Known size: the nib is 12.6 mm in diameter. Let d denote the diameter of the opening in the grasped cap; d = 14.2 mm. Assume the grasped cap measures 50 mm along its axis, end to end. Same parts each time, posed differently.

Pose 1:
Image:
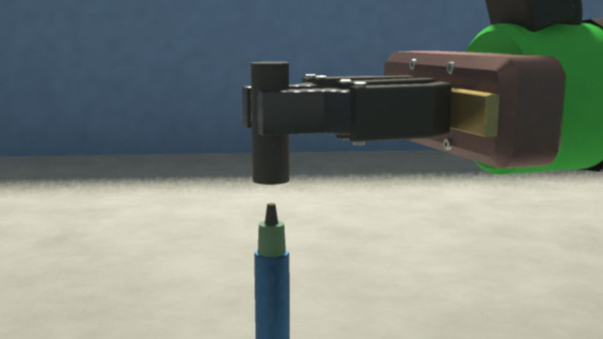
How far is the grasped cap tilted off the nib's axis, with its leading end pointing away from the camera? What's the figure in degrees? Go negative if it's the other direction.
0
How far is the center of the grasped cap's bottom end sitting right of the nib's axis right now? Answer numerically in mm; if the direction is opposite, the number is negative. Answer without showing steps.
0.0
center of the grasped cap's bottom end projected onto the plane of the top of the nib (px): (271, 203)
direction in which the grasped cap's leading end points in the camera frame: [0.01, 0.98, 0.21]

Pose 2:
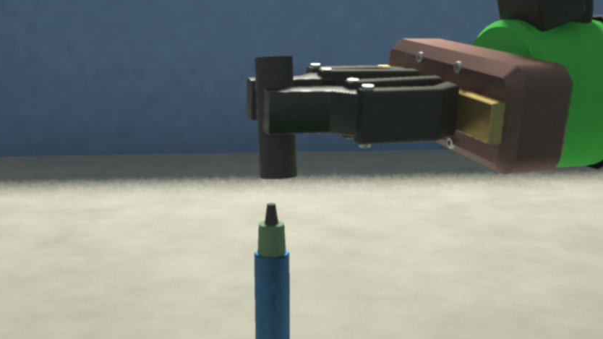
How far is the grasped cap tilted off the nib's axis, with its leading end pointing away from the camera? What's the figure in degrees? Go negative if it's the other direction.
-6
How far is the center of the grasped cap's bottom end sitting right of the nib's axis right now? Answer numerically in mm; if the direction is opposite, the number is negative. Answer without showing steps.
3.2
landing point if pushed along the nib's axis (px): (278, 205)
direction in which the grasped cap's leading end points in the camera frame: [0.04, 0.99, 0.11]

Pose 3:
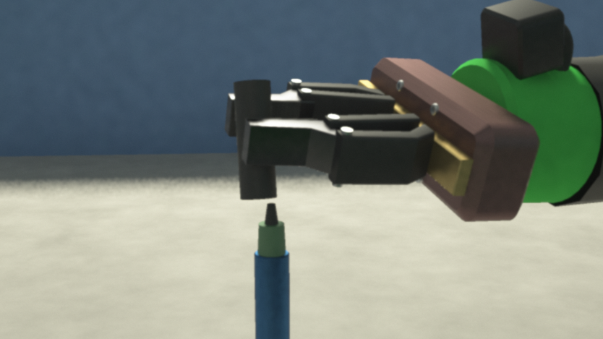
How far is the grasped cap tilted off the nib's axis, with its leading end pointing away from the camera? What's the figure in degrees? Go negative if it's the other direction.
-10
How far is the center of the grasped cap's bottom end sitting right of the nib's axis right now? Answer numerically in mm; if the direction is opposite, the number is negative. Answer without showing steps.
-5.4
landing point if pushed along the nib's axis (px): (258, 204)
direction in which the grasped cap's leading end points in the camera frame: [0.06, 1.00, 0.03]

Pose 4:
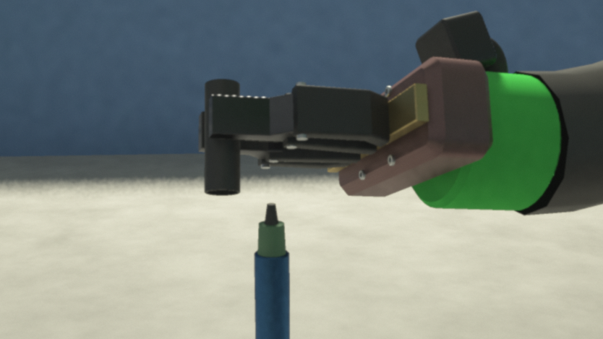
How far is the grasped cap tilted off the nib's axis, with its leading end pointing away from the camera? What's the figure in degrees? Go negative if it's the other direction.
-23
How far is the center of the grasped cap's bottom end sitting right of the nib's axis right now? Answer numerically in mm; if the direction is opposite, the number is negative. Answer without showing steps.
-21.2
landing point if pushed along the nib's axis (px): (222, 199)
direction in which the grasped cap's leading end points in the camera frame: [0.02, 0.98, -0.19]

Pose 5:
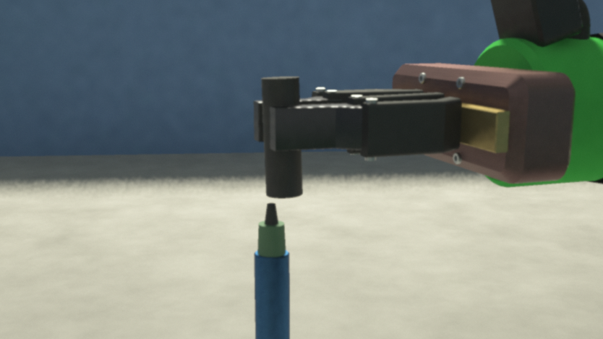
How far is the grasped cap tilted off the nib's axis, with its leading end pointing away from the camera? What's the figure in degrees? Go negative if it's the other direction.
-1
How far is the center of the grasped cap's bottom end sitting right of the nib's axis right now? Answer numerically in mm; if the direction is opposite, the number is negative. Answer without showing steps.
5.7
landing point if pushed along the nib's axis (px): (284, 203)
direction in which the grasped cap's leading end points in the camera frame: [0.04, 0.98, 0.19]

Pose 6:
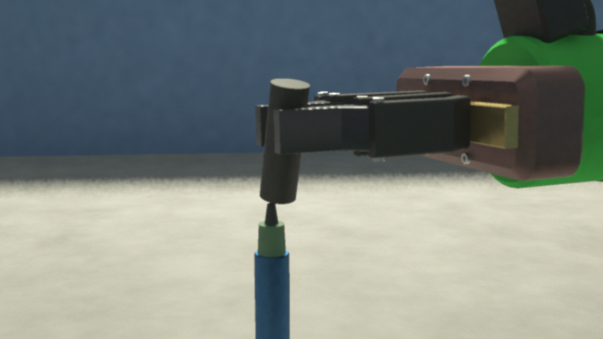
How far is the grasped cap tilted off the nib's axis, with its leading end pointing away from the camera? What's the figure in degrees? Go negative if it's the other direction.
9
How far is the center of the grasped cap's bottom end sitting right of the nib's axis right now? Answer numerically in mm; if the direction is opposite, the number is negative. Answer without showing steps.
2.8
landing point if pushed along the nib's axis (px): (277, 203)
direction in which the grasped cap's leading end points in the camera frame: [-0.10, 0.93, 0.36]

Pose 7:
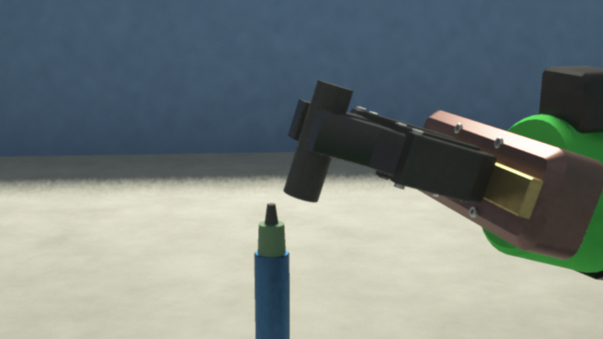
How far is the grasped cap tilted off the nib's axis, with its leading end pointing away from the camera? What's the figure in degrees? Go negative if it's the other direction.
-2
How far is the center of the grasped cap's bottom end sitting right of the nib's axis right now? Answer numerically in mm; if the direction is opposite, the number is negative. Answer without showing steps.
12.7
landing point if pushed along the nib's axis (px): (300, 202)
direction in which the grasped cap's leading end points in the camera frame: [-0.29, 0.94, 0.17]

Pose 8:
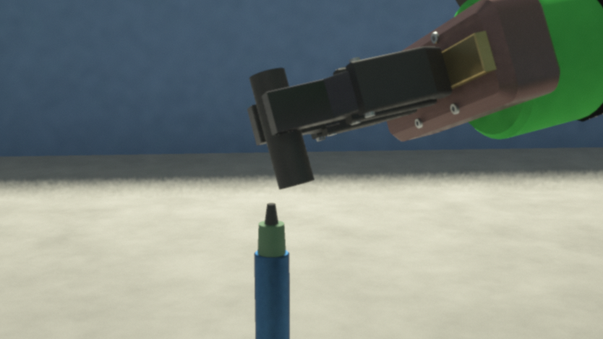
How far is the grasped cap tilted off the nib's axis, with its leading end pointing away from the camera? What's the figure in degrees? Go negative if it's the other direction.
-14
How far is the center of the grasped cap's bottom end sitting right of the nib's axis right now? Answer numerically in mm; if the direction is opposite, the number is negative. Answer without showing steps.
11.1
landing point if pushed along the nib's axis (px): (296, 202)
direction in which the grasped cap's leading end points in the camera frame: [0.26, 0.97, -0.04]
